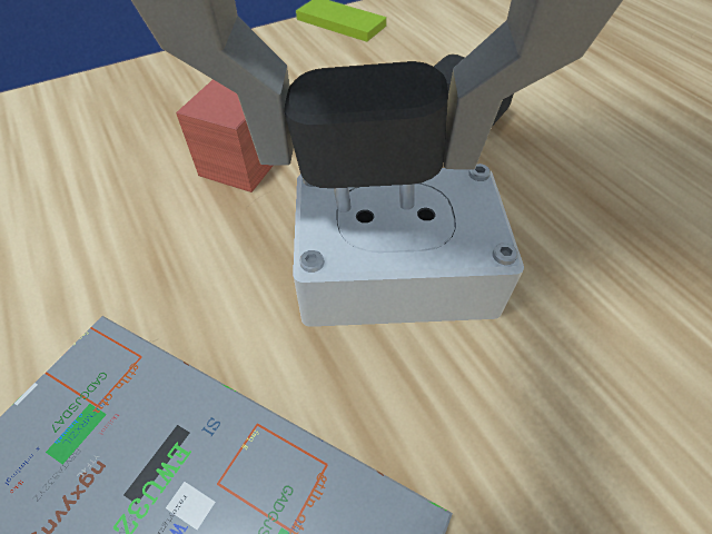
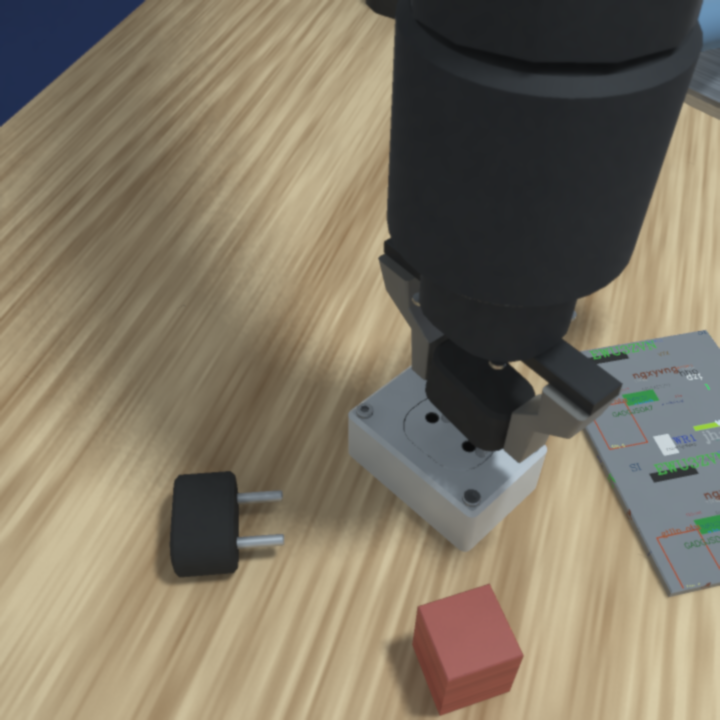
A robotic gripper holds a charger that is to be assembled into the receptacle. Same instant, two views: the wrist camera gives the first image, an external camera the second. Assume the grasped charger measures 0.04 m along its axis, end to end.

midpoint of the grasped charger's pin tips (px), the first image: [375, 207]
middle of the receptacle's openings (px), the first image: [395, 215]
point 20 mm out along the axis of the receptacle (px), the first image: [400, 164]
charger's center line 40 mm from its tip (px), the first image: [364, 87]
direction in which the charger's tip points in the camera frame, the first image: [0.10, 0.59, 0.80]
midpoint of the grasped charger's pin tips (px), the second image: [463, 436]
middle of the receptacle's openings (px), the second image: [450, 431]
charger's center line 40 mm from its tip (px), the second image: [484, 373]
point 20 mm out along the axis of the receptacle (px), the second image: [455, 399]
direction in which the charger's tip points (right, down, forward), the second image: [-0.08, 0.61, 0.79]
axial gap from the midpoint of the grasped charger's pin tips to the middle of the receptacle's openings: 3.6 mm
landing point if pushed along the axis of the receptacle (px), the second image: [462, 441]
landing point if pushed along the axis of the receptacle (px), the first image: [375, 215]

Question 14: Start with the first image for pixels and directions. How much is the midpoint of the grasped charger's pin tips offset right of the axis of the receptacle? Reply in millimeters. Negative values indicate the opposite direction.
-6.3

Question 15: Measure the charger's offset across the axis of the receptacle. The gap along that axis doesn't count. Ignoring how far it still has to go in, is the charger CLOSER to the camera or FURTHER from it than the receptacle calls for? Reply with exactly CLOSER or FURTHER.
CLOSER

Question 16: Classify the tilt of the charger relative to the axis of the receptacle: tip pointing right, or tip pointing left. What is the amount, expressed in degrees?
right, 6 deg

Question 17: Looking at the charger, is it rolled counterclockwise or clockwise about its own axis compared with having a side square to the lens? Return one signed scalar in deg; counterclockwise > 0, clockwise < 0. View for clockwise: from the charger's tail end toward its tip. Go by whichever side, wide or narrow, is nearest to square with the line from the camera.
-4

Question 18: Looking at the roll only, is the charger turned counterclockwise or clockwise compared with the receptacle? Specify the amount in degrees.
clockwise, 5 deg
